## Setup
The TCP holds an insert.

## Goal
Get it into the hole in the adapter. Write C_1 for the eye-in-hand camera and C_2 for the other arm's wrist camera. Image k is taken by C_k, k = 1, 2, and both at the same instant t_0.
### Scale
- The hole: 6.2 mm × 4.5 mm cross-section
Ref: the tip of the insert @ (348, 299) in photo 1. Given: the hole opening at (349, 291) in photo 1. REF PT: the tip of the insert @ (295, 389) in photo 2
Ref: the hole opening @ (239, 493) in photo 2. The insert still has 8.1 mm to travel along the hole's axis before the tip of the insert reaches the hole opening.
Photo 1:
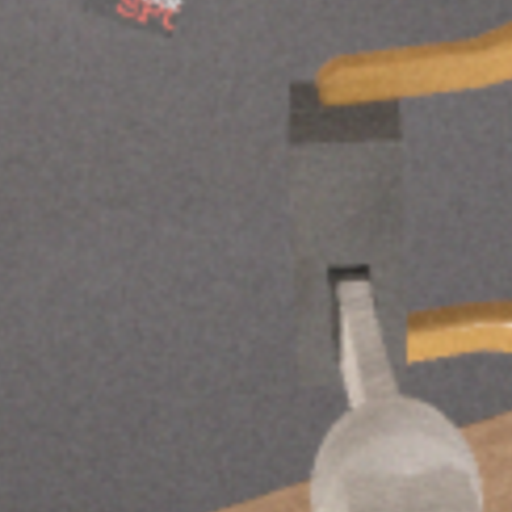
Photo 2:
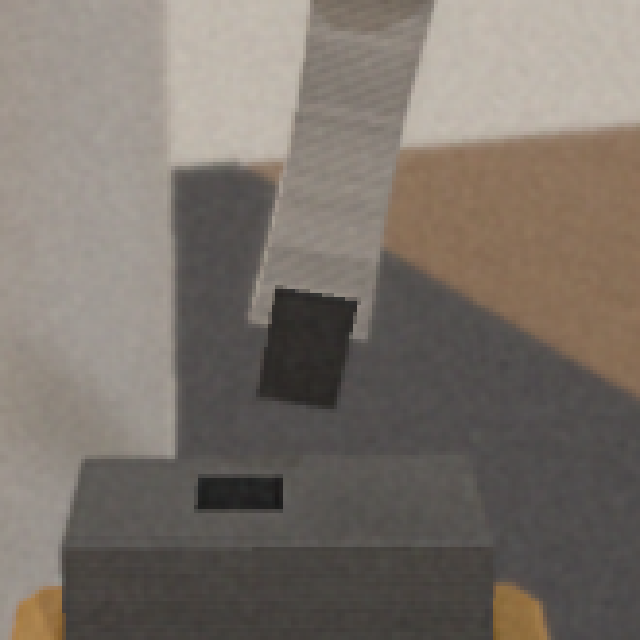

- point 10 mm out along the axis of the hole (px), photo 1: (351, 344)
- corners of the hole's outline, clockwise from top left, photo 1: (327, 266), (370, 265), (371, 315), (329, 317)
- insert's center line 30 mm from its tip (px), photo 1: (382, 440)
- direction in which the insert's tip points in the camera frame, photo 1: [-0.10, -0.19, 0.98]
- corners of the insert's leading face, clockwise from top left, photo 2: (257, 369), (335, 381), (336, 411), (255, 398)
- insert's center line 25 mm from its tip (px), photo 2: (359, 60)
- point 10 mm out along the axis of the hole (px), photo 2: (237, 366)
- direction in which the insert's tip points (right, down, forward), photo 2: [-0.15, 0.94, 0.31]
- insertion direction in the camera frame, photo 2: [0.02, 0.97, 0.24]
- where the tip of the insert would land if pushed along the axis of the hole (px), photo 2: (296, 491)
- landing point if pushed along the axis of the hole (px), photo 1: (347, 257)
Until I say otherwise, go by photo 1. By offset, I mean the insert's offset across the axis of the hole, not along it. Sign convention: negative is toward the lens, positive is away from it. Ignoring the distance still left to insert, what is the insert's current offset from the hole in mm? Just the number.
-4.1
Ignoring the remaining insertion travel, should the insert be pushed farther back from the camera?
Yes.
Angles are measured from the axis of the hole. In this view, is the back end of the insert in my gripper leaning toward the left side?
No
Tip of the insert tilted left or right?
Left
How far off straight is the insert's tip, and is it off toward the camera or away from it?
10°, away from the camera
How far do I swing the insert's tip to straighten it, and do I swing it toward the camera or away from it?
10°, toward the camera
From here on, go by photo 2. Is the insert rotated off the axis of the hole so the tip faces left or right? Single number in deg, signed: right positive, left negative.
-10
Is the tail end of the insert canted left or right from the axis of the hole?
right
